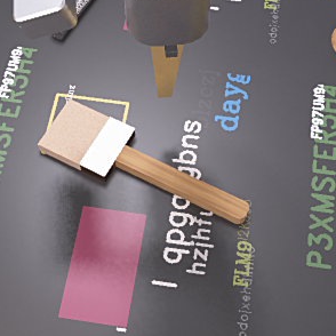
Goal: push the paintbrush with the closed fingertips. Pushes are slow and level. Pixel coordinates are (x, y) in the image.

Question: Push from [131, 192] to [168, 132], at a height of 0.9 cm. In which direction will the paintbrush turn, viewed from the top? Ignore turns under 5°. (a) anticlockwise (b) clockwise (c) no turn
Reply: a
